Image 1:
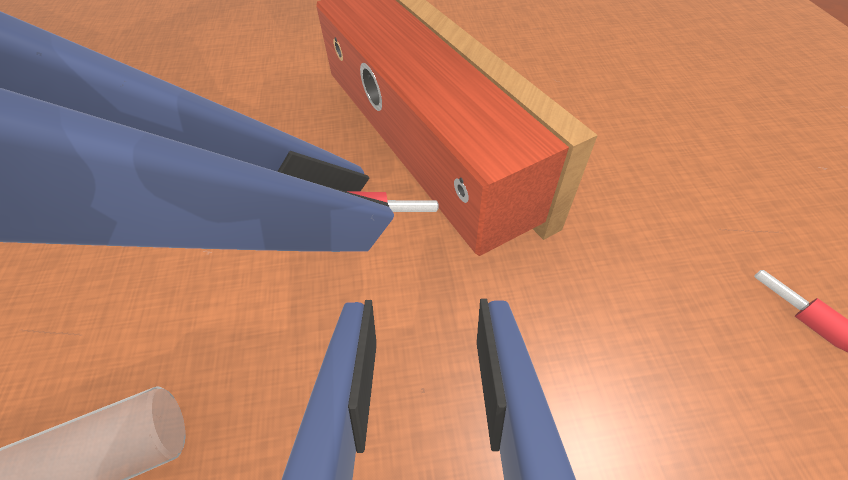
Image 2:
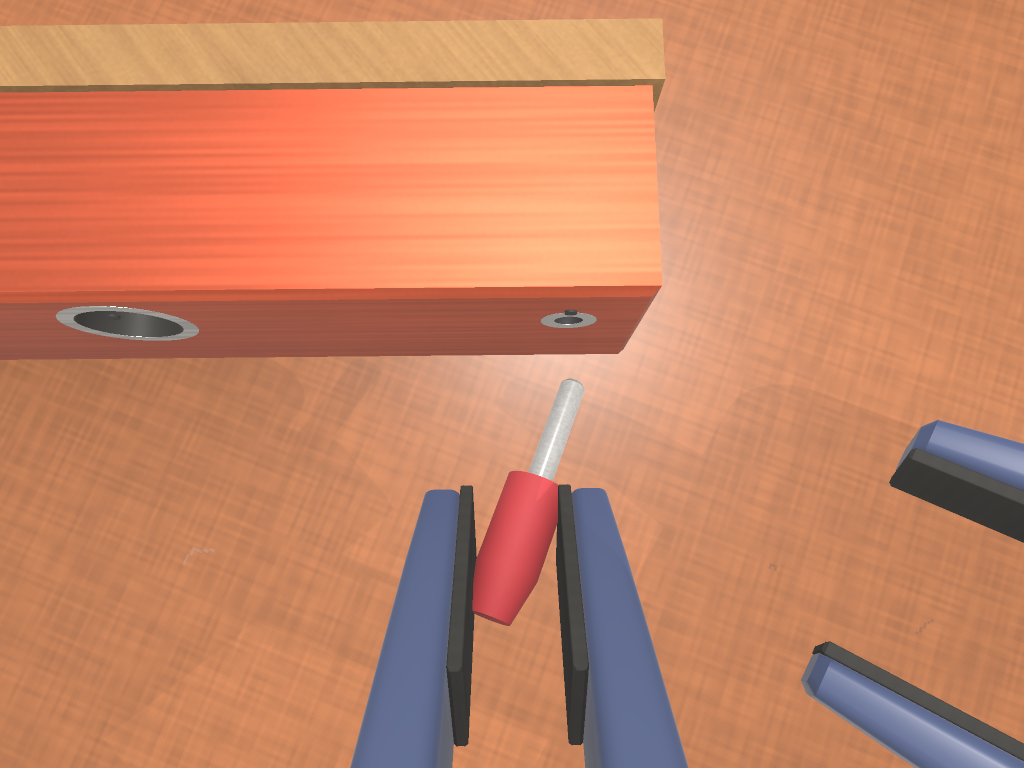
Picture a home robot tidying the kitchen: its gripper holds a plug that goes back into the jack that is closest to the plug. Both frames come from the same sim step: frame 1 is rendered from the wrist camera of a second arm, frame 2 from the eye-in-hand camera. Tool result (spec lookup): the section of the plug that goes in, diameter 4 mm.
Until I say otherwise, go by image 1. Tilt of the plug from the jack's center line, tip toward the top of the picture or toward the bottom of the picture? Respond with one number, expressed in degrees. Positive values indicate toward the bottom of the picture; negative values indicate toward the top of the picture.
24
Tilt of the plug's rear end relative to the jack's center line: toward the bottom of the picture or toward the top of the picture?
Up
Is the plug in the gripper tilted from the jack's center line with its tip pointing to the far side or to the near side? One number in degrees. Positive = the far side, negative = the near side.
-2
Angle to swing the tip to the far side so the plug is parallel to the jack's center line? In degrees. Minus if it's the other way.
2
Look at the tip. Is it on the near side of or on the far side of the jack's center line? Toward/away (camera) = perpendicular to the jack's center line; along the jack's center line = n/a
Far side
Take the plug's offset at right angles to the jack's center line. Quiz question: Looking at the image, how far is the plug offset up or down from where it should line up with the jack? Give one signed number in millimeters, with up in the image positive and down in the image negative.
-1.4 mm
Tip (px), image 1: x=437, y=206
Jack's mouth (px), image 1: x=461, y=190
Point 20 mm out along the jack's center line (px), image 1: x=411, y=213
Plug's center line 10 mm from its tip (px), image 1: x=408, y=206
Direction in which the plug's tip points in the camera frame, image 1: [0.97, -0.02, 0.24]
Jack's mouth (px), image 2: x=568, y=320
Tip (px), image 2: x=574, y=382
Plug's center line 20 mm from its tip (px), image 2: x=533, y=496
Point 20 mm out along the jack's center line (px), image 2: x=571, y=442
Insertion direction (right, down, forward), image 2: [-0.01, -0.98, 0.19]
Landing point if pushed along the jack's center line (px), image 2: x=572, y=322
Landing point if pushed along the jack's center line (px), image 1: x=462, y=194
